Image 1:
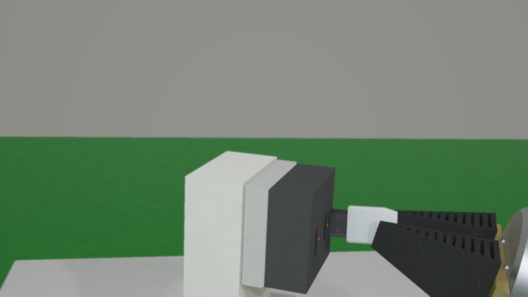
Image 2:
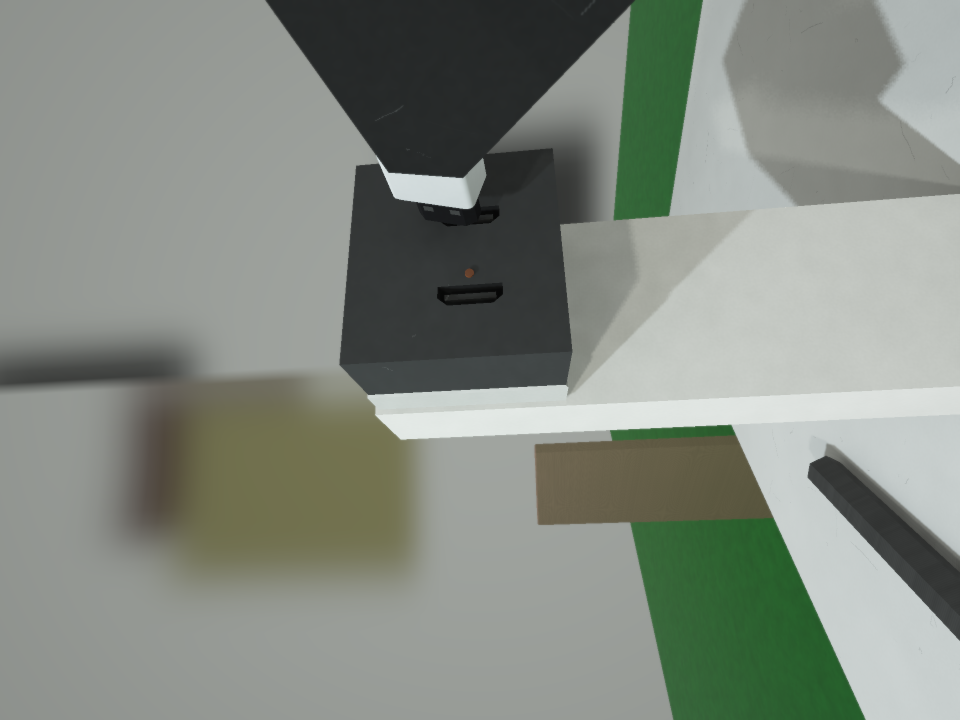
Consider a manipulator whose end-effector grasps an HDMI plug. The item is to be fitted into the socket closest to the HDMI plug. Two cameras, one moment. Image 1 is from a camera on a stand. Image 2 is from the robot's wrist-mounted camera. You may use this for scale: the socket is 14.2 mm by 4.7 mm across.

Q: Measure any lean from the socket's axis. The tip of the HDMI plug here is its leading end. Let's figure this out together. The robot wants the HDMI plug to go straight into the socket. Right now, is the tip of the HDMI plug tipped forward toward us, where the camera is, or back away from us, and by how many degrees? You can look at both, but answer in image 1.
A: Forward toward us, 2 degrees.
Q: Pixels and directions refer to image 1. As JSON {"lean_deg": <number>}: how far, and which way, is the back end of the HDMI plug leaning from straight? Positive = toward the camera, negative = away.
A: {"lean_deg": -2}
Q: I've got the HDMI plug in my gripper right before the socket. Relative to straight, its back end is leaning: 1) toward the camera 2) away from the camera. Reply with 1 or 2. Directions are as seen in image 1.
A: 2
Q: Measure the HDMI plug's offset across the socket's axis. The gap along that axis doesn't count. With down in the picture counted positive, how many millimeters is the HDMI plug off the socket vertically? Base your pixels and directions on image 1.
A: -3.2 mm
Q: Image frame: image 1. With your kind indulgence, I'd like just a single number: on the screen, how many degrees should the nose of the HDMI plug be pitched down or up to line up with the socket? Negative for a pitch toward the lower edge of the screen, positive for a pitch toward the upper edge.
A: +5°
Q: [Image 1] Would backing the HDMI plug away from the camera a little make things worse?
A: No
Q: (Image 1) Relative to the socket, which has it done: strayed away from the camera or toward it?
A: toward
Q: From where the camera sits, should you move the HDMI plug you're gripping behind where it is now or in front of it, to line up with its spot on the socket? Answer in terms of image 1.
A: Behind
